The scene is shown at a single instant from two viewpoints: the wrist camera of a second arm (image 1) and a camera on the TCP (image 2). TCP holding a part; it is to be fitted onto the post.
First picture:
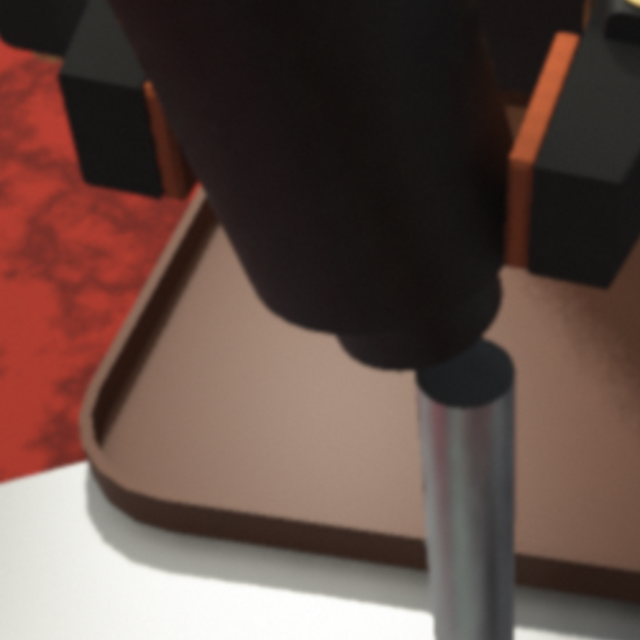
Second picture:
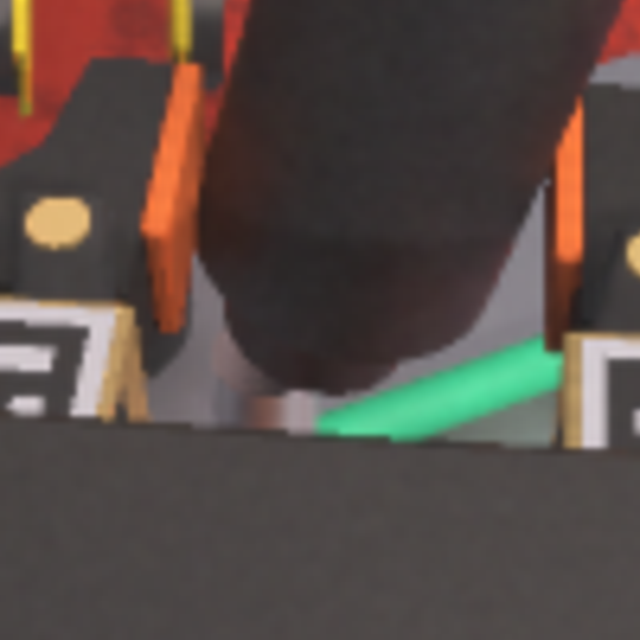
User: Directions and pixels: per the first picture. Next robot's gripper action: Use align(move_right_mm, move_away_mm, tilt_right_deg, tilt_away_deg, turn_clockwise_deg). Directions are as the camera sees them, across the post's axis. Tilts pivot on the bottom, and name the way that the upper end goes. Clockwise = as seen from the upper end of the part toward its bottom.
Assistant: align(3.9, -2.3, 13, 1, 0)
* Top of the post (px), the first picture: [465, 371]
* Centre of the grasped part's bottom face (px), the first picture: [419, 308]
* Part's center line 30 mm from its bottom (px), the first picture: [315, 41]
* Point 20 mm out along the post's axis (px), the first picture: [459, 209]
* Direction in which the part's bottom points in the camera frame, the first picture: [0.17, 0.67, 0.72]
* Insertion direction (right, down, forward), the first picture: [-0.05, 0.70, 0.71]
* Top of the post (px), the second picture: [264, 354]
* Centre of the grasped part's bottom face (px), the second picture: [315, 323]
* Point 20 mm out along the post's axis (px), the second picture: [264, 203]
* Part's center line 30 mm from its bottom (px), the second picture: [409, 62]
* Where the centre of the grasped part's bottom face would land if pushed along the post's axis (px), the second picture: [313, 368]
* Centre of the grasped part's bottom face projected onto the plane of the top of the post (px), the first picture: [422, 355]
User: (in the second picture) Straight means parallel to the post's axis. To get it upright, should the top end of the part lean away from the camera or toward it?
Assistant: toward
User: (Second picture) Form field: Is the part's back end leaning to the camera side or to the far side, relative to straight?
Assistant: The back end leans 3° to the far side.
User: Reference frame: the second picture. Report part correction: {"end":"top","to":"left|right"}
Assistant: {"end":"top","to":"left"}
